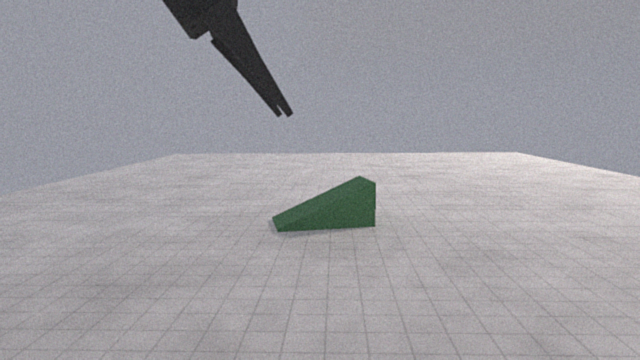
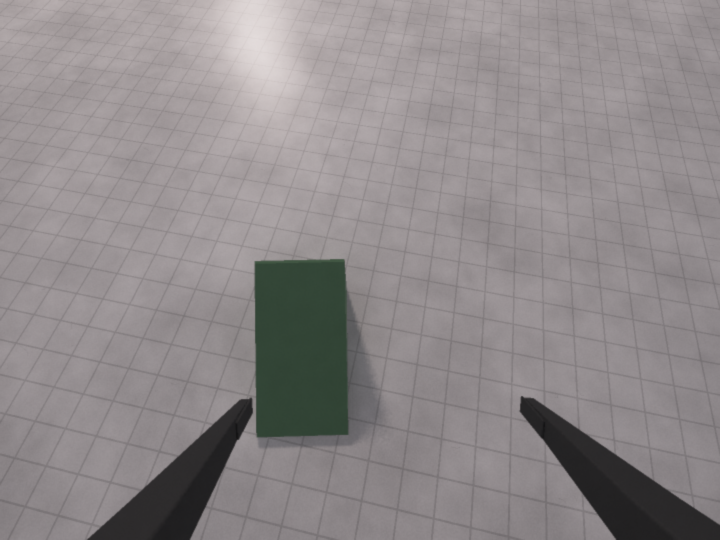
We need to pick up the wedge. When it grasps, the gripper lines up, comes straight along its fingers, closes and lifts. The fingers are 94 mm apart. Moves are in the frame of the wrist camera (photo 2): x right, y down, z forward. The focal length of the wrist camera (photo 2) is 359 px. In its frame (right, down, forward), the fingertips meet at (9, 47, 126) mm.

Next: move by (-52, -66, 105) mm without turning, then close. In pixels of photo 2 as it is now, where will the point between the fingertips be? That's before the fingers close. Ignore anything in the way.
(293, 241)

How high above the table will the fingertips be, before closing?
47 mm

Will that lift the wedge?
No
